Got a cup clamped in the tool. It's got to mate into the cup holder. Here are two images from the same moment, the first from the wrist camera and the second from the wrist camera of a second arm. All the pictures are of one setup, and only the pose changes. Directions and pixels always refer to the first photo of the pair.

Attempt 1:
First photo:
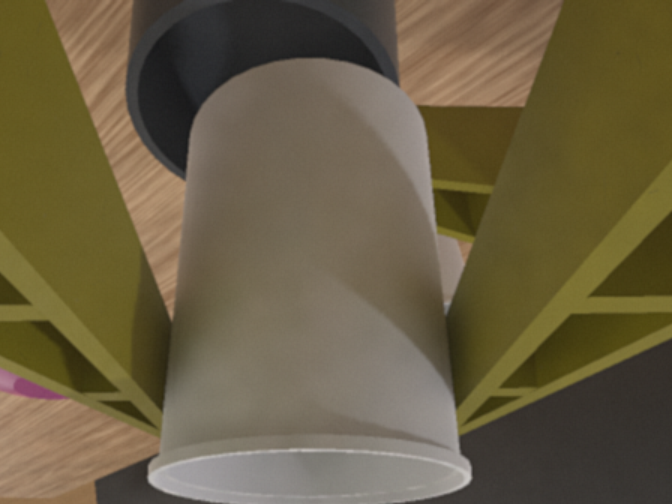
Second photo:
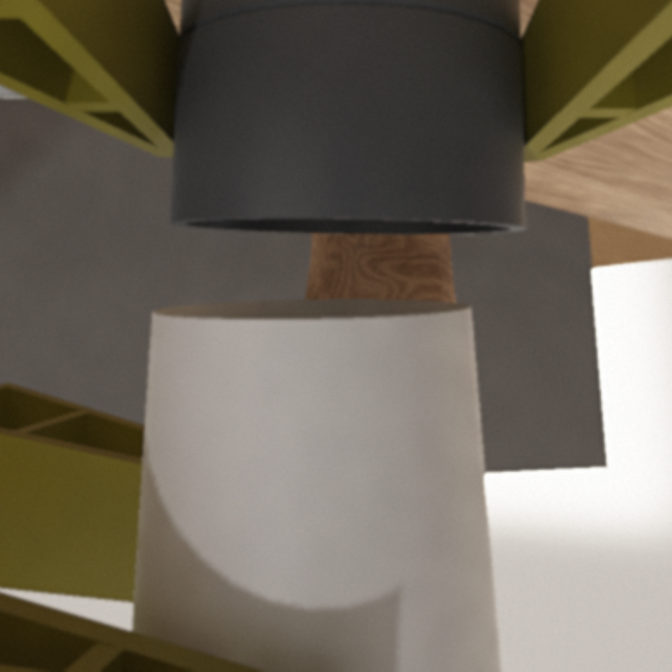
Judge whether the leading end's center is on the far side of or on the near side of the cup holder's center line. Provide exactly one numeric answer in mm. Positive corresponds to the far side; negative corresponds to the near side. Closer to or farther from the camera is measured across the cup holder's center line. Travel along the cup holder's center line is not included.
-2.9
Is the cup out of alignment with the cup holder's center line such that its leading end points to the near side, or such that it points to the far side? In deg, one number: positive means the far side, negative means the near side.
-2
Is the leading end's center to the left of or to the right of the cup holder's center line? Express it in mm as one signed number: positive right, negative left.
8.8
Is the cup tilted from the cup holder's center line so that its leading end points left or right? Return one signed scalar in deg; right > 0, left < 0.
0
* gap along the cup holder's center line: 12.0 mm

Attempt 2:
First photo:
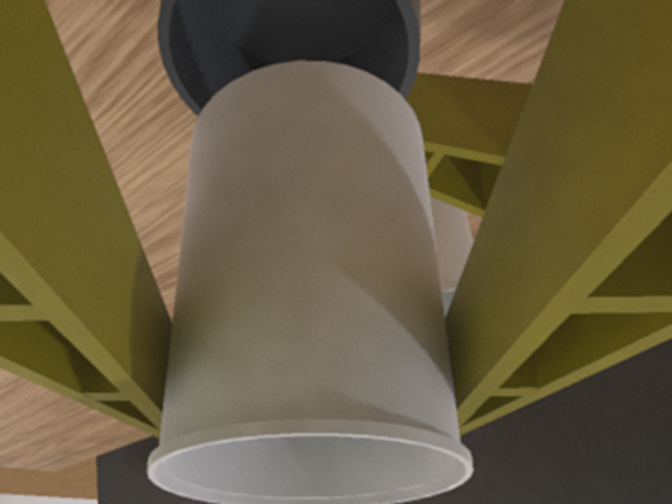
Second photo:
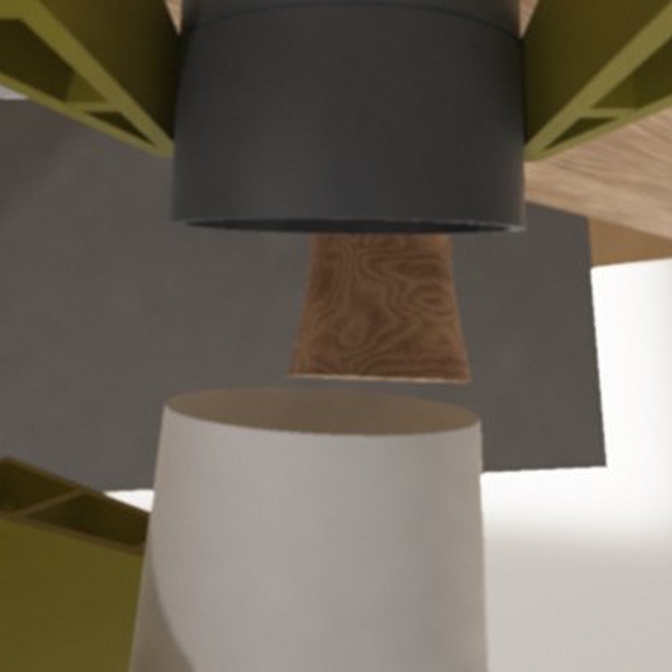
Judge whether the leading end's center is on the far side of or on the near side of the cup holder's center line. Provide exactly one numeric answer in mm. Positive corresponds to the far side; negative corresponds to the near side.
-2.2
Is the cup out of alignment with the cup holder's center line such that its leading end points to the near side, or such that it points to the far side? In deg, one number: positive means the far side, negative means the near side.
1
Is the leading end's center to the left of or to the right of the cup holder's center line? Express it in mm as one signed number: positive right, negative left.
5.2
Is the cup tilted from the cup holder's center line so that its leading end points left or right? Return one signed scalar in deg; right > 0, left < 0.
-4
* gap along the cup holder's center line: 26.7 mm
